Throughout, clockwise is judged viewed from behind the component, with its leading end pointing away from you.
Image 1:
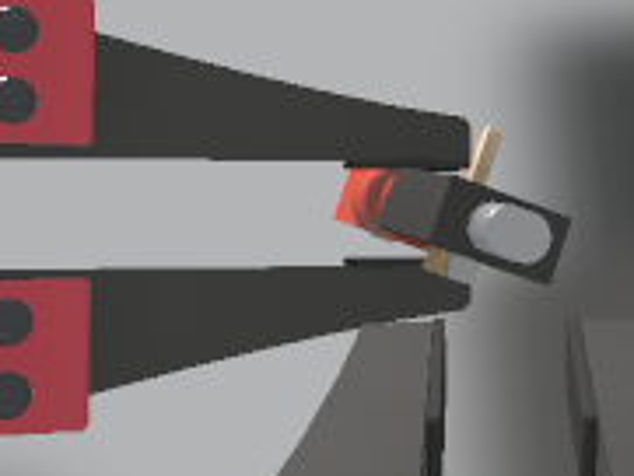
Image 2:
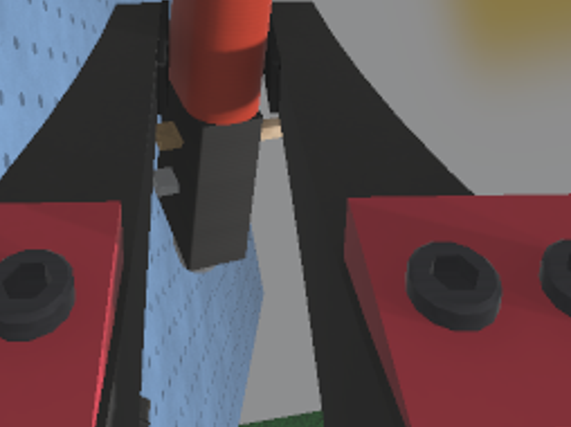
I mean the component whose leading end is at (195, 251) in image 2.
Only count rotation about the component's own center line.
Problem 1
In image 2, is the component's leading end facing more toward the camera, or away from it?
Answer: Away

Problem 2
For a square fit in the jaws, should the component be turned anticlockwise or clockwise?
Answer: Clockwise
